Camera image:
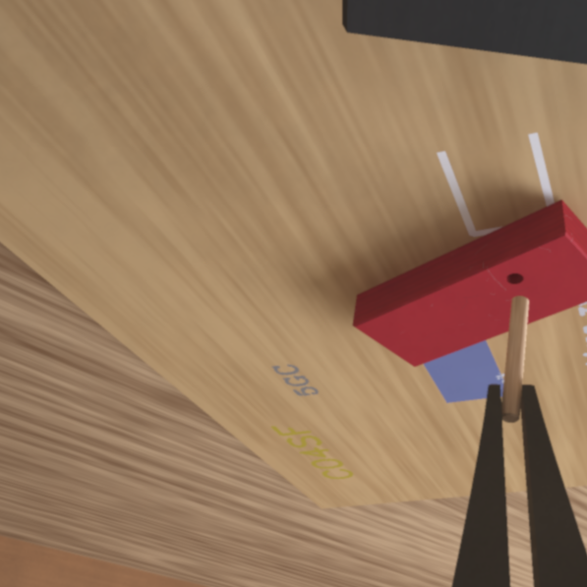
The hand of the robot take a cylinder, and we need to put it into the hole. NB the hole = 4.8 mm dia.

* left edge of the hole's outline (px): (506, 279)
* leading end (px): (520, 299)
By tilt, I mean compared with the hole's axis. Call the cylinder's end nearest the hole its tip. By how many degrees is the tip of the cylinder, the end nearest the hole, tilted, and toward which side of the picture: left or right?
7° to the right
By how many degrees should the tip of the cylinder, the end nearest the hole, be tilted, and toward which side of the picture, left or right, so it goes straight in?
7° to the left
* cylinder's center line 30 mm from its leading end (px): (510, 412)
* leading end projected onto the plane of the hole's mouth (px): (517, 253)
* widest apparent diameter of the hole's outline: 18 px
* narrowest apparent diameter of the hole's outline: 11 px
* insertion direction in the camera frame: [0.01, -0.76, 0.65]
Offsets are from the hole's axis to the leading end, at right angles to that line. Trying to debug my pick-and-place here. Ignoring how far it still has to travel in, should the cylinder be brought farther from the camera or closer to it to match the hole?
Farther
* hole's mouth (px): (514, 278)
